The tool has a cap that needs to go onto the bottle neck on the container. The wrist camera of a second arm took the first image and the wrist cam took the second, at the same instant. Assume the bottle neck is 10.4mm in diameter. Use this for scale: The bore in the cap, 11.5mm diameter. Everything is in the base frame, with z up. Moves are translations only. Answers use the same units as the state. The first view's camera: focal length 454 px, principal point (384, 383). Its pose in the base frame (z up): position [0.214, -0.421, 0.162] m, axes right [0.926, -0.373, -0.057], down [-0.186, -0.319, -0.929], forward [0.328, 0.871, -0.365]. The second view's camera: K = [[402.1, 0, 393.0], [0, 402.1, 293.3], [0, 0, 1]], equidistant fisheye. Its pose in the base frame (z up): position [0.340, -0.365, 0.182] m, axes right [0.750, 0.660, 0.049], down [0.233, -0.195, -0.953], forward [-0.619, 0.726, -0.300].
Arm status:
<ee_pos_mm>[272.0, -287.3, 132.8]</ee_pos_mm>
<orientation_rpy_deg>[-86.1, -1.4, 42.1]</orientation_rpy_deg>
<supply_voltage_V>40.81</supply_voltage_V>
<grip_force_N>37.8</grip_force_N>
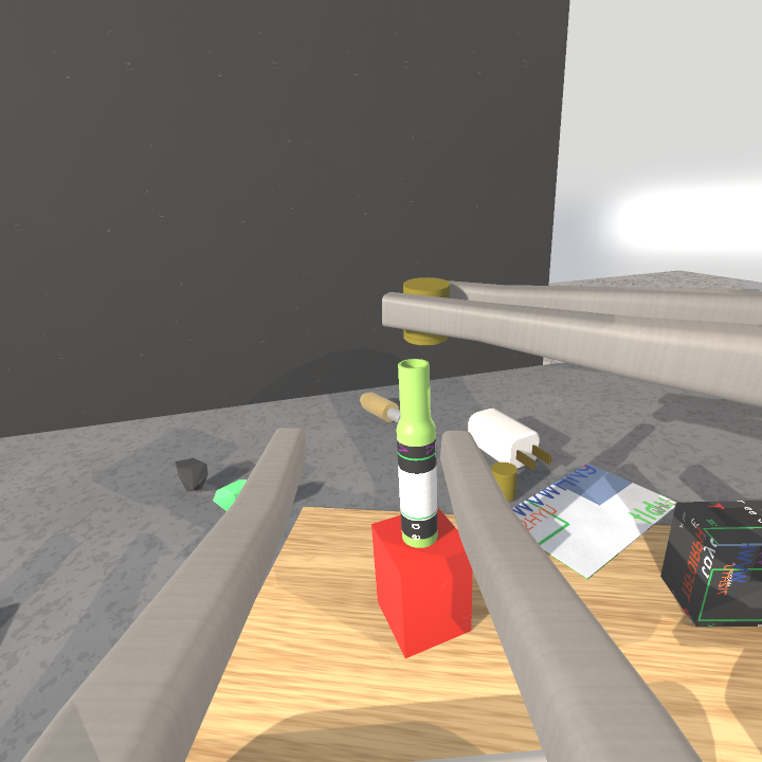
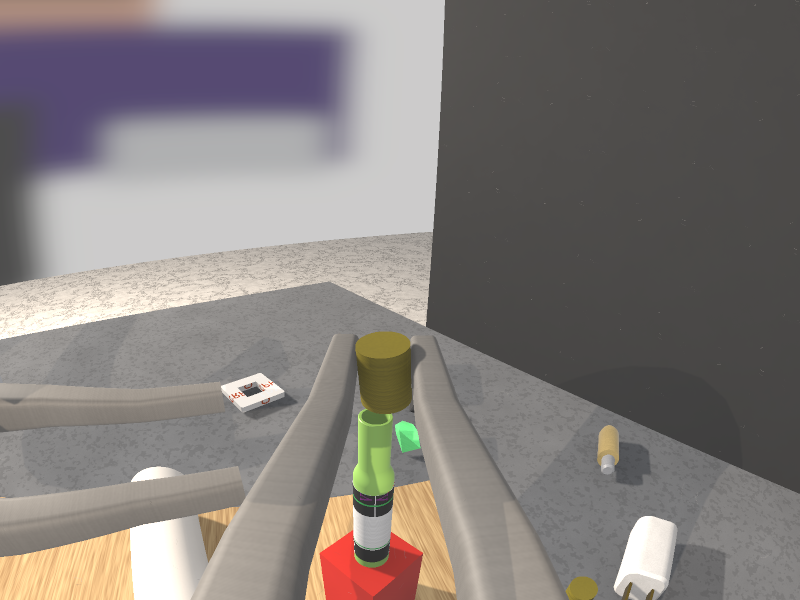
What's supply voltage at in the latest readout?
40.81 V

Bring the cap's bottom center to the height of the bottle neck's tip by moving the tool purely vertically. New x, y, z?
[272.0, -287.3, 124.4]
